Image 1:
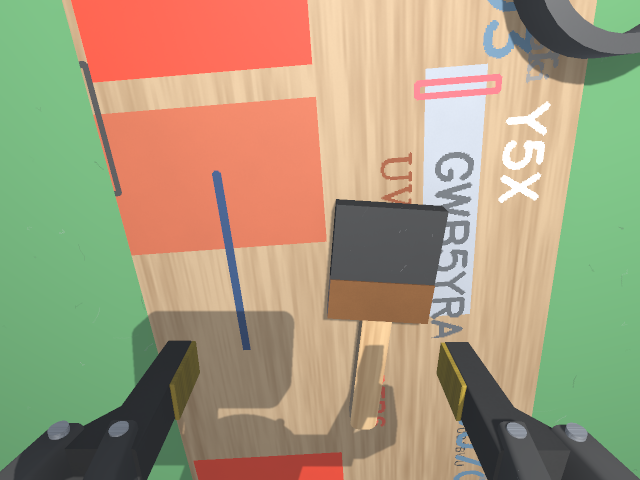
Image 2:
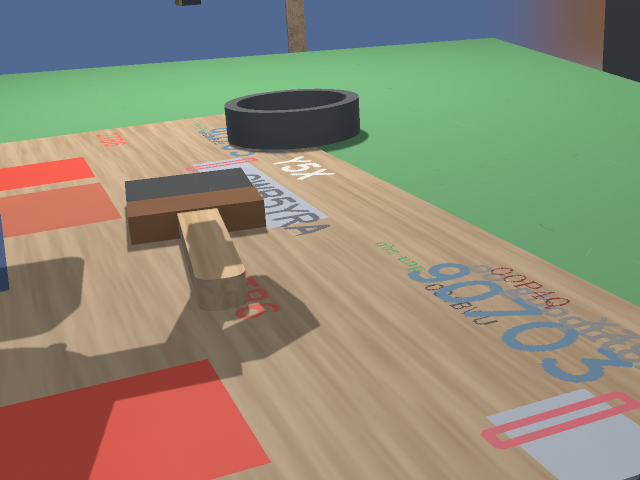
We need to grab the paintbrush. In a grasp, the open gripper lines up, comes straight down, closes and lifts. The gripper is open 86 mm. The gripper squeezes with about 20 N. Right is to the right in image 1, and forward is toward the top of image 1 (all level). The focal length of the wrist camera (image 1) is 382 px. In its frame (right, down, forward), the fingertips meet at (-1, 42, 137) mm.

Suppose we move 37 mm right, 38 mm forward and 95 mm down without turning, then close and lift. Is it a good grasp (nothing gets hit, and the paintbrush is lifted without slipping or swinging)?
No.
